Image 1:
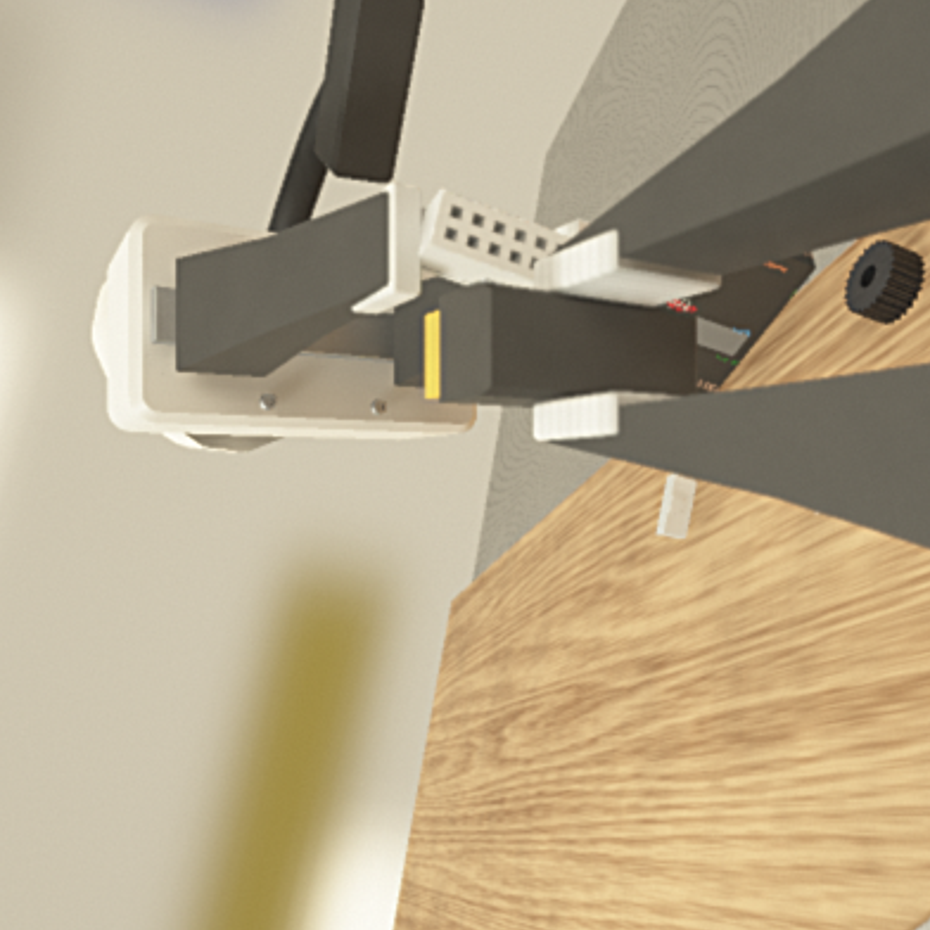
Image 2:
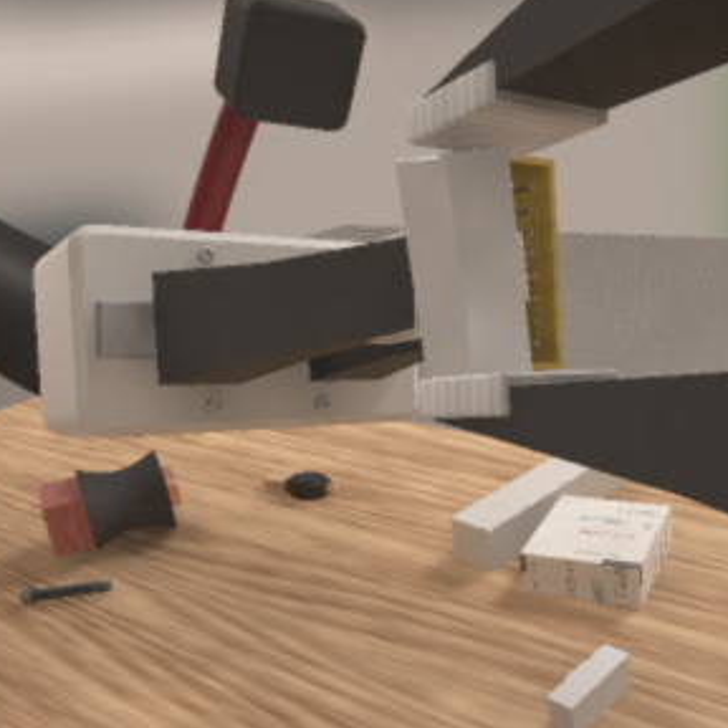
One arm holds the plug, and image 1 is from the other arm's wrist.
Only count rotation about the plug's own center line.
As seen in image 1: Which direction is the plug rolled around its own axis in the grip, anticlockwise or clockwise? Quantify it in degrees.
Clockwise, 13°

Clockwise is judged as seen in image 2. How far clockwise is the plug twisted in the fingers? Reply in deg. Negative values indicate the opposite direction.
-13

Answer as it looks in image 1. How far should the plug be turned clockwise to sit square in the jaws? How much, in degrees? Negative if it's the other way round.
-13

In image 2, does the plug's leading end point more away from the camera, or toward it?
Away
